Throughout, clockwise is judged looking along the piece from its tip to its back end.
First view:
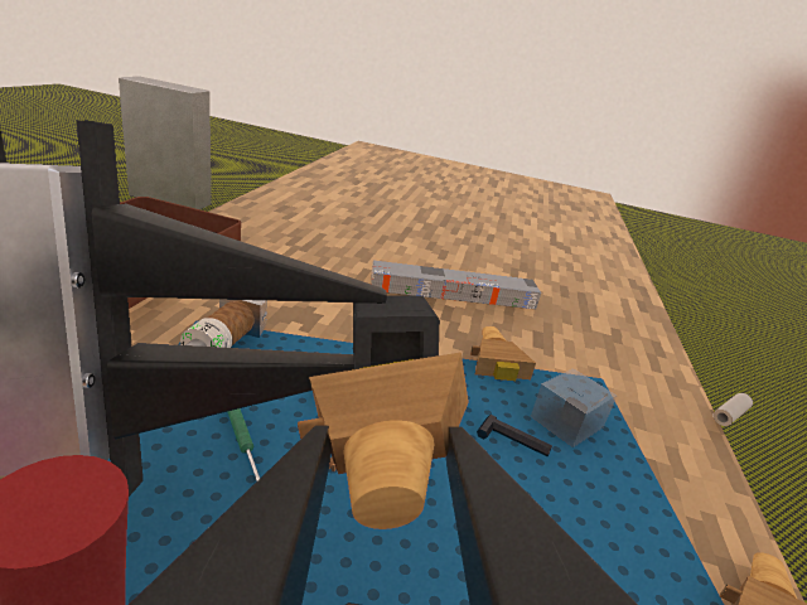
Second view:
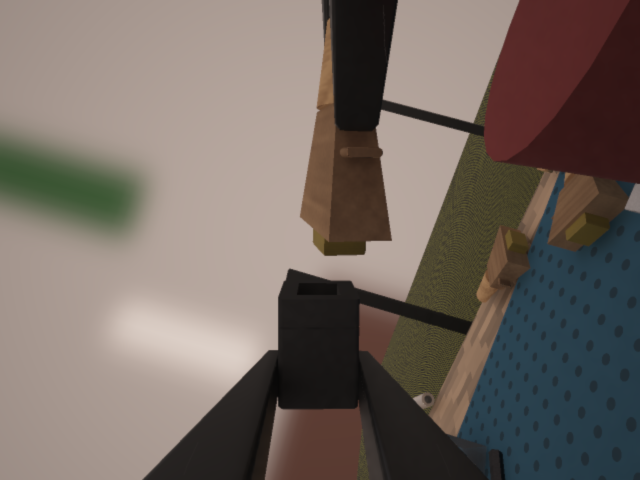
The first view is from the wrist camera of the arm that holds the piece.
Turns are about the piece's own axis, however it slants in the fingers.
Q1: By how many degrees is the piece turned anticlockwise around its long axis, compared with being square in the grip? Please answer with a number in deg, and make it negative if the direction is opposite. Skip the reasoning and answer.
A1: -10.7
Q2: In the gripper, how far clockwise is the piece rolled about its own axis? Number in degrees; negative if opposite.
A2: 10.7
